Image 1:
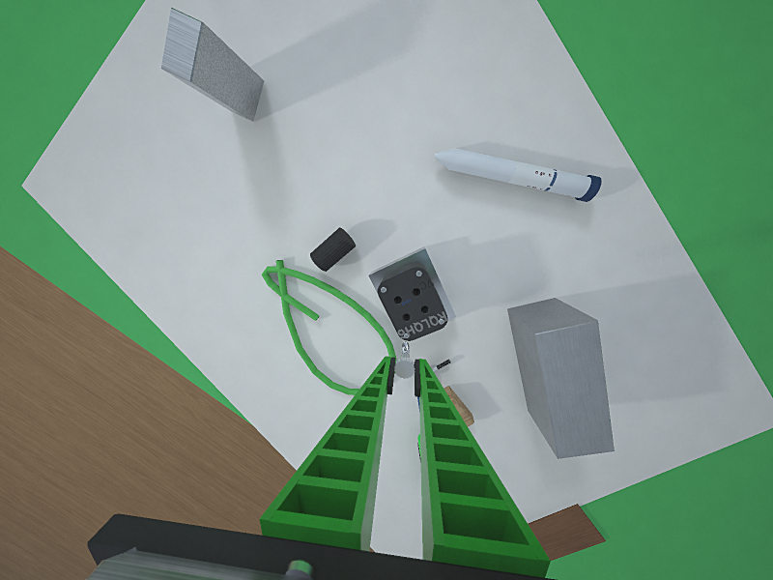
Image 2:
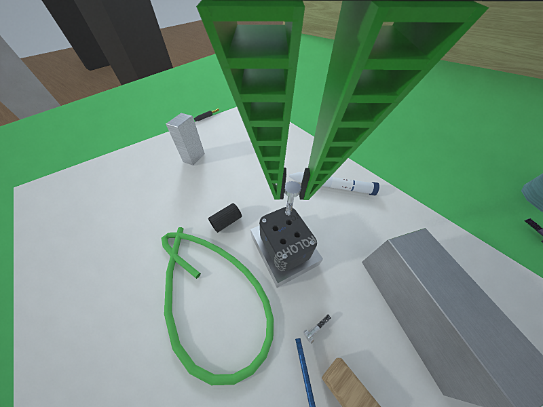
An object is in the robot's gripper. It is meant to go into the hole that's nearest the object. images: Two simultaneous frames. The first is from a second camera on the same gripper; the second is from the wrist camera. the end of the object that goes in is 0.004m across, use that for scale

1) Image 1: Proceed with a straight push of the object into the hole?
Yes. It's lined up and straight, so guide it straight in.
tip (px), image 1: (405, 344)
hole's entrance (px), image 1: (406, 317)
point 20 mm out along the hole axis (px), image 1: (406, 328)
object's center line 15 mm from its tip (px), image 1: (405, 358)
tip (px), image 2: (288, 212)
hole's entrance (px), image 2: (283, 241)
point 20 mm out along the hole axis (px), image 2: (285, 229)
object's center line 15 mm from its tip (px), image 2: (290, 199)
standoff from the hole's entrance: 43.2 mm
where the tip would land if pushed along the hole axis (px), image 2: (283, 241)
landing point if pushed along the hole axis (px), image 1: (406, 317)
